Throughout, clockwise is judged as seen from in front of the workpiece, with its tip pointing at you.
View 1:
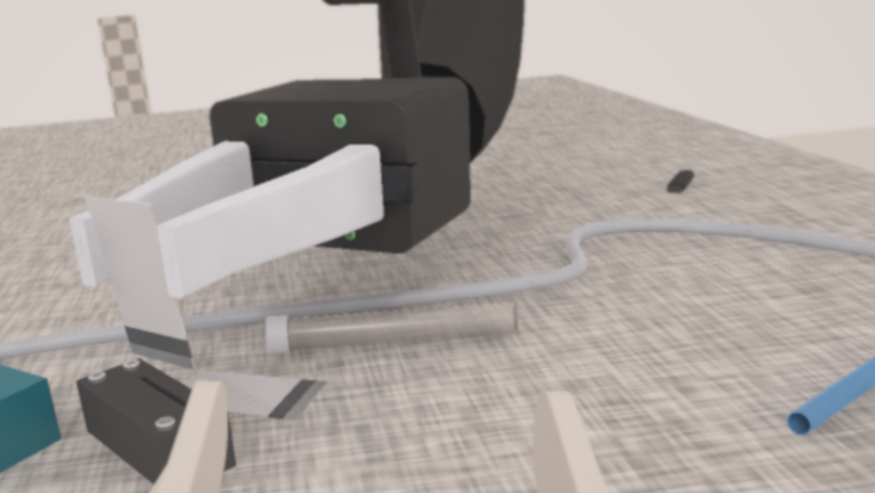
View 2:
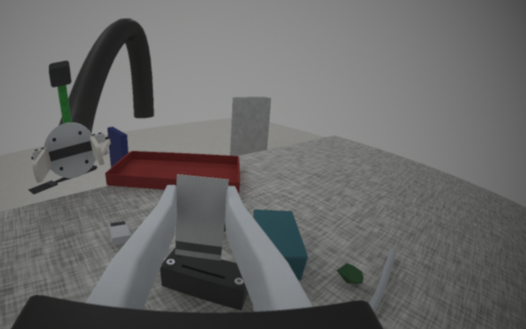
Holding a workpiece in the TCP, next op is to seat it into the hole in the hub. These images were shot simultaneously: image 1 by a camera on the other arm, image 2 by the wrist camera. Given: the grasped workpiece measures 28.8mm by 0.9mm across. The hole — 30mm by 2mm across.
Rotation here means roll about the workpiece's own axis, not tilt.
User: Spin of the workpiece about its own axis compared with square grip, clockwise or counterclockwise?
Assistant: counterclockwise
